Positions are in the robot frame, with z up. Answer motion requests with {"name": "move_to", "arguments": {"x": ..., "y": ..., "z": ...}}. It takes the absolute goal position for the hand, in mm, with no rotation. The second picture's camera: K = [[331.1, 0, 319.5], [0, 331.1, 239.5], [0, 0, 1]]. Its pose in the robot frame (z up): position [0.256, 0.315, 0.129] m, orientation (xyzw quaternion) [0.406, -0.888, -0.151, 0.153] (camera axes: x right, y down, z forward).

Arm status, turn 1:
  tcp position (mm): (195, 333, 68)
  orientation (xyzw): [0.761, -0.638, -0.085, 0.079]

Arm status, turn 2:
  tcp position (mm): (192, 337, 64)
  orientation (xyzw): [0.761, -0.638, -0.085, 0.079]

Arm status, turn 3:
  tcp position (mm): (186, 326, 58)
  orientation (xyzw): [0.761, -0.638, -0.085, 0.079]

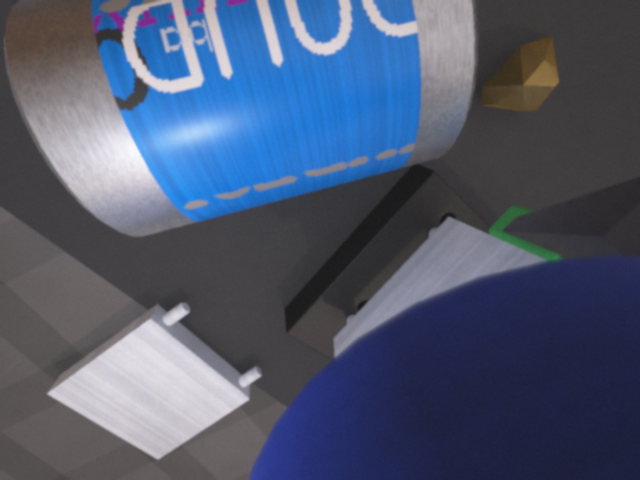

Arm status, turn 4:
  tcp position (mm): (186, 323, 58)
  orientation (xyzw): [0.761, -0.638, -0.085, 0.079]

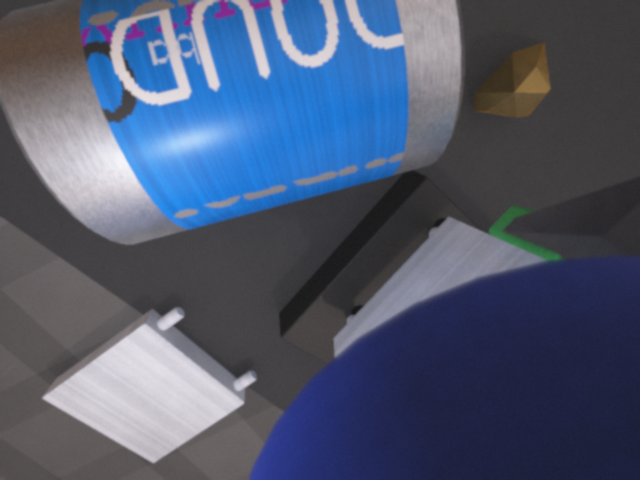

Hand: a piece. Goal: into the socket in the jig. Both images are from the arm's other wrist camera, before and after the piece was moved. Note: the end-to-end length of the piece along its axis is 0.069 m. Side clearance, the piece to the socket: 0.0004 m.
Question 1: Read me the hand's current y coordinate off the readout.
323
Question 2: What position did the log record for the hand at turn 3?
(186, 326, 58)
